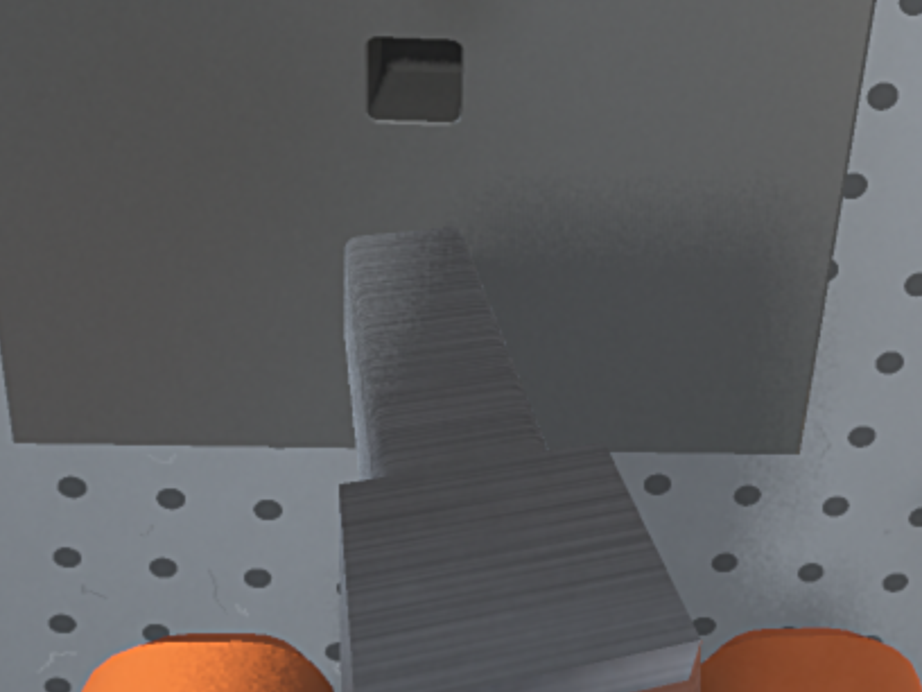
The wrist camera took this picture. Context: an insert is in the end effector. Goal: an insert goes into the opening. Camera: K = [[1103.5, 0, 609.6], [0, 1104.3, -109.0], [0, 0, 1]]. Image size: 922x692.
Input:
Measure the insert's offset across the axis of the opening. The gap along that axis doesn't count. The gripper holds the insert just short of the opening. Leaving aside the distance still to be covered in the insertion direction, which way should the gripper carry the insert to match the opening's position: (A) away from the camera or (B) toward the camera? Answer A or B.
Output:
B
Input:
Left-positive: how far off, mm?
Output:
-4 mm
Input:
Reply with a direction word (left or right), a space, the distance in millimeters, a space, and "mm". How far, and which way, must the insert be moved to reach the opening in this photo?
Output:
left 4 mm
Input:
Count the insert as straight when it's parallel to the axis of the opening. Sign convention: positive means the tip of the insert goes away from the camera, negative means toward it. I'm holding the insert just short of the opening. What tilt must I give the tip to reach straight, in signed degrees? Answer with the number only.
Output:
-18
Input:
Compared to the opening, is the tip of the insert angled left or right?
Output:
Left.
